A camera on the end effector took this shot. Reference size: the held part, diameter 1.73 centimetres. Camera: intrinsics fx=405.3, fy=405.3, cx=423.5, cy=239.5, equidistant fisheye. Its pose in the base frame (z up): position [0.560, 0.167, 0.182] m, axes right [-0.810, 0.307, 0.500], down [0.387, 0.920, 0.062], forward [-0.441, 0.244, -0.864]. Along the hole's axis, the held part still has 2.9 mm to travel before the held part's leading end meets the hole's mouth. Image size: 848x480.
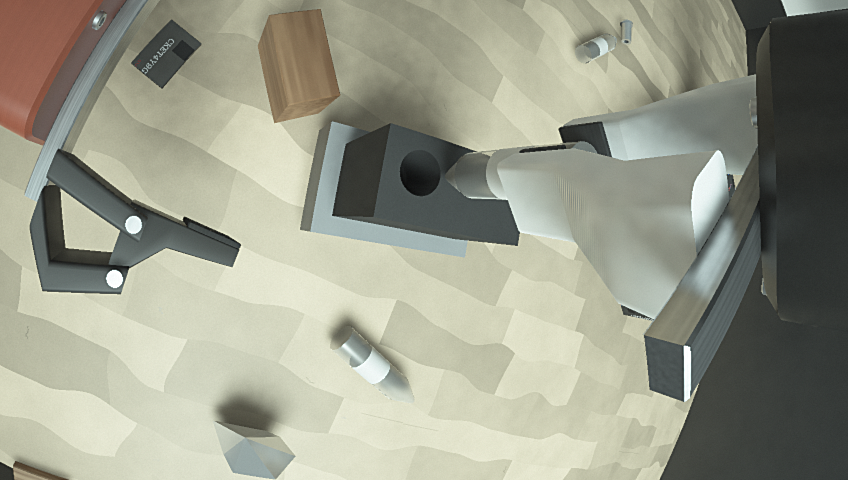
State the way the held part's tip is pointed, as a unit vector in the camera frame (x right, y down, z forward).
[-0.52, -0.10, 0.85]
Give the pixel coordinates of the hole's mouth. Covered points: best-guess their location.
(420, 172)
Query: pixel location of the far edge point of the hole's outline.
(440, 170)
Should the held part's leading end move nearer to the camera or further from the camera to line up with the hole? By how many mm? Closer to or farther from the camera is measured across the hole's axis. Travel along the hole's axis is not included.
nearer, 11 mm
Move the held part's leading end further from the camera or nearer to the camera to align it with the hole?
nearer
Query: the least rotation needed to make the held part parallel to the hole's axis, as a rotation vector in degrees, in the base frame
[3, 0, 0]
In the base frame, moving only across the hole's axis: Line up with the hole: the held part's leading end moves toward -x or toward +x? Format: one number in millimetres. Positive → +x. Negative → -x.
11
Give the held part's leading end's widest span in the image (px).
11 px
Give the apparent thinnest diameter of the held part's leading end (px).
9 px
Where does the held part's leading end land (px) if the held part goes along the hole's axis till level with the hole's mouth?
(445, 177)
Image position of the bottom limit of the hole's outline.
(424, 196)
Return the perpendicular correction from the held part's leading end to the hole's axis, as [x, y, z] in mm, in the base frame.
[10.6, -5.2, 0.0]
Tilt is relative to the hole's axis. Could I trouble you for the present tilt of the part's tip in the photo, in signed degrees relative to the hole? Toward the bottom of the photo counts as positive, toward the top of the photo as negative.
-2°
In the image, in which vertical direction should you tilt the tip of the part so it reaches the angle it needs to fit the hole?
Down
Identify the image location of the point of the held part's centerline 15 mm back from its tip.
(472, 175)
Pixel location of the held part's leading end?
(449, 176)
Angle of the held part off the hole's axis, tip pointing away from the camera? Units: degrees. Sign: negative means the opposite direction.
-1
